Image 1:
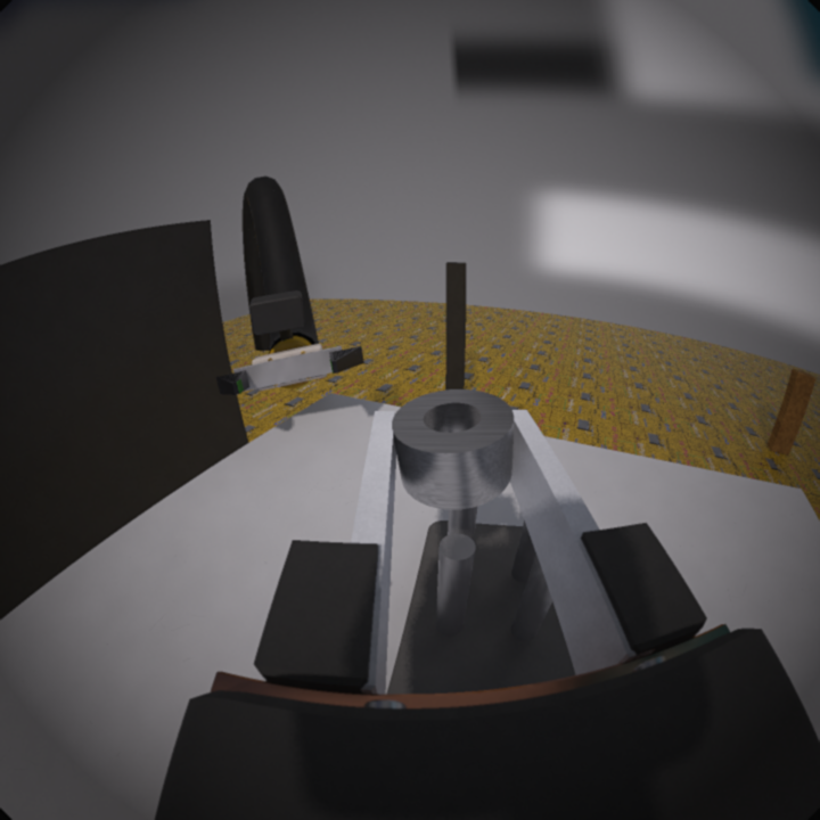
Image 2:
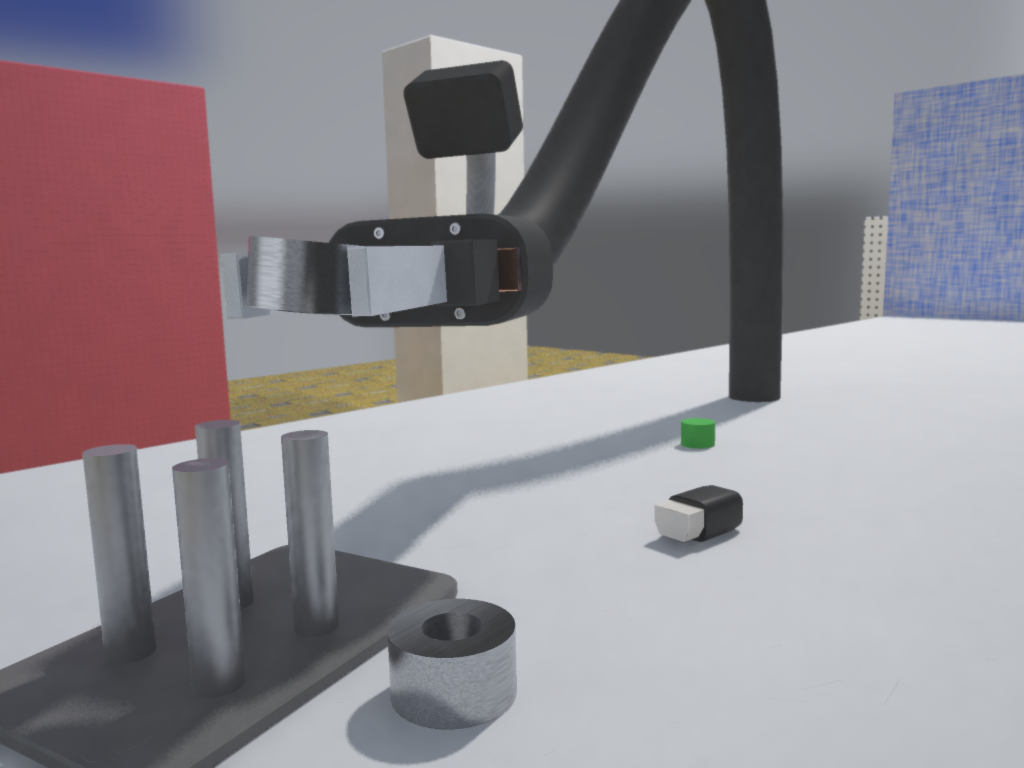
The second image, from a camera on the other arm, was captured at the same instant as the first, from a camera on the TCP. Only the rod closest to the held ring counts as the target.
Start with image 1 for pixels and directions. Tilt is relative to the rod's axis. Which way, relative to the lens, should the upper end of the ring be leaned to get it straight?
Away from the lens
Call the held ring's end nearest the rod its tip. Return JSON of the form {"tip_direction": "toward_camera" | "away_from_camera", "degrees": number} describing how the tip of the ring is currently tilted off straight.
{"tip_direction": "away_from_camera", "degrees": 3.5}
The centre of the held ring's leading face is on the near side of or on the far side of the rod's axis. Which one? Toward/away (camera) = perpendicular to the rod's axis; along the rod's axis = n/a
Near side
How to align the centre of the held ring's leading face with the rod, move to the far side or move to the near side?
Far side
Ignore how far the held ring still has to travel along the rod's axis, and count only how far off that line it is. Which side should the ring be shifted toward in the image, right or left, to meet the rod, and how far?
Right, 2.3 mm
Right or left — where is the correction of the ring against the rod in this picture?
Right
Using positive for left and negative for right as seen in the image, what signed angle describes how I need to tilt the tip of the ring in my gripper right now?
5.2°
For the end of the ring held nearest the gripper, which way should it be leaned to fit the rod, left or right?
right
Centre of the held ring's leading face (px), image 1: x=456, y=470
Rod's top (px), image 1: x=457, y=546
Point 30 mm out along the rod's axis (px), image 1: x=461, y=490
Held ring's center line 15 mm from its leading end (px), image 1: x=453, y=433
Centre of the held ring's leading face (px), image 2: x=307, y=308
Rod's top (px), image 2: x=304, y=434
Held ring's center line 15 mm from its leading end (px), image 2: x=310, y=260
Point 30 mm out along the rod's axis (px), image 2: x=298, y=342
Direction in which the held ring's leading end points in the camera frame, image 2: [-0.09, 0.99, 0.14]
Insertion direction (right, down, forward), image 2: [0.02, 0.99, 0.16]
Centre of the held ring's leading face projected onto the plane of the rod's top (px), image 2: x=315, y=433
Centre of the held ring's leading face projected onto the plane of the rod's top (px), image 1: x=451, y=550
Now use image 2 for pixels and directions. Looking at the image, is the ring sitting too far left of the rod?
No
